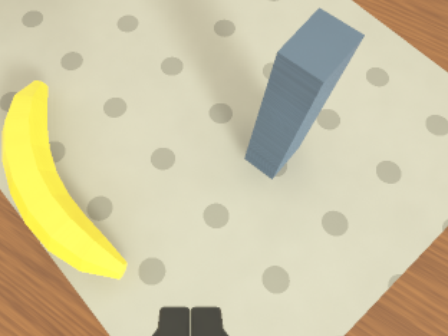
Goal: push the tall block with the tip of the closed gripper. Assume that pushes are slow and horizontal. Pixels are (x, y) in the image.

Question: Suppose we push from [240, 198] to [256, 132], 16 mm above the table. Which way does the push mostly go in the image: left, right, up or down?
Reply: up

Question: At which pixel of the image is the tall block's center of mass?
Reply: [290, 111]

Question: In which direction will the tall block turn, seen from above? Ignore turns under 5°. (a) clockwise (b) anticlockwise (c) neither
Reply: a
